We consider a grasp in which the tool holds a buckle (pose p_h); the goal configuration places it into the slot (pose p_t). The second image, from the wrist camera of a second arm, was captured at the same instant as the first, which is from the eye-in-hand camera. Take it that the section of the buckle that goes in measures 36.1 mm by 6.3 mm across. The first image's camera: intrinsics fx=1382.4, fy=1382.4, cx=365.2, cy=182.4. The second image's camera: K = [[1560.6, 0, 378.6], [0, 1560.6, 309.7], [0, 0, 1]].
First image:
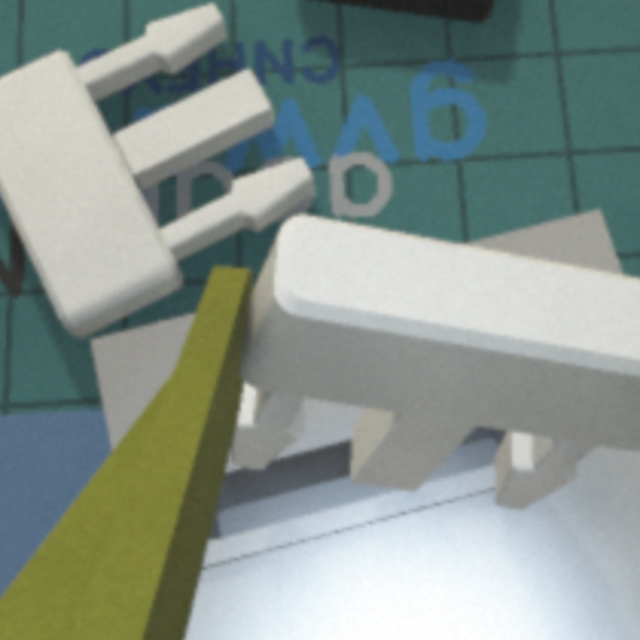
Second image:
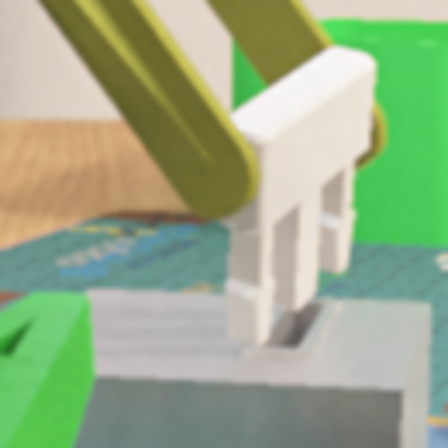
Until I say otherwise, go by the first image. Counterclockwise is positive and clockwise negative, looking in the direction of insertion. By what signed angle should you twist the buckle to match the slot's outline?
+20°
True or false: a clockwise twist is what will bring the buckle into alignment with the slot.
False
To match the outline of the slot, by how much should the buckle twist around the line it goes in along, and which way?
Anticlockwise, 20°.
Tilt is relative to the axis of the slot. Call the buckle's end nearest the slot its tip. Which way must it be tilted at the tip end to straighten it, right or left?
right
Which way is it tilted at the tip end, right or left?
left
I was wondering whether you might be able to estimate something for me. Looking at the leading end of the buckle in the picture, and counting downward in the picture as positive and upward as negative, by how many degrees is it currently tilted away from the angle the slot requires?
+9°
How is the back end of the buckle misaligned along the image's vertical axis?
Tilted up
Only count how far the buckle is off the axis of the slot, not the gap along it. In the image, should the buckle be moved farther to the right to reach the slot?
No
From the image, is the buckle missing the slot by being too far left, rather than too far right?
No
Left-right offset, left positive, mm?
-2.5 mm
